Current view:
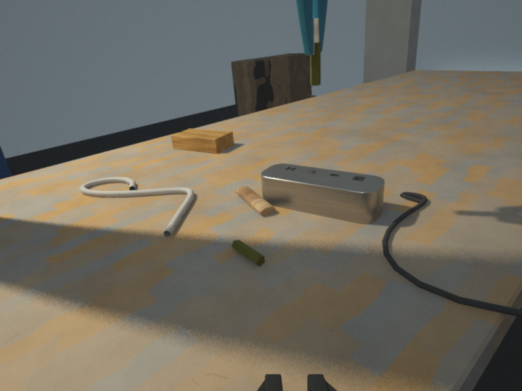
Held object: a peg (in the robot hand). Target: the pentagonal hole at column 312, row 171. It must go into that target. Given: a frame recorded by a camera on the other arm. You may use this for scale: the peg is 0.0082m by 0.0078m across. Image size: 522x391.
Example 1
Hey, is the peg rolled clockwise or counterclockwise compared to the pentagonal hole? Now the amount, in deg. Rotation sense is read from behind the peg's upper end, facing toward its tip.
Can't tell exactly from this view: somewhere between 9° clockwise and 36° counterclockwise. I'd look again from closer, or from another side.
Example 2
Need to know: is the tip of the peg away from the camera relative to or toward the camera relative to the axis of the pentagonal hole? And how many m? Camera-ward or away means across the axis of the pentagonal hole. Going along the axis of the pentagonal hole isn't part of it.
Can't tell exactly from this view: somewhere between 0.0170 m toward and 0.0060 m toward. I'd look again from closer, or from another side.
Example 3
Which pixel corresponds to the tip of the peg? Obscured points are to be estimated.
(315, 85)
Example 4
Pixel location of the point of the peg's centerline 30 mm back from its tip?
(315, 44)
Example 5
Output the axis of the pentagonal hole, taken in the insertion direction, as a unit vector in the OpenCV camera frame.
[0.08, 0.91, 0.41]
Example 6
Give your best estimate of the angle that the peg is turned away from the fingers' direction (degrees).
1°
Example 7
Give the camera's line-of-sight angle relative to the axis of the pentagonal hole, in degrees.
69°
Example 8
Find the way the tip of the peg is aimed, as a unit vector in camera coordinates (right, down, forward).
[0.07, 0.91, 0.40]
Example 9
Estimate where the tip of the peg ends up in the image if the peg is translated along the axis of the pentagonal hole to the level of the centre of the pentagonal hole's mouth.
(316, 177)
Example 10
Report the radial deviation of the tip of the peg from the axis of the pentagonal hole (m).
0.0149 m
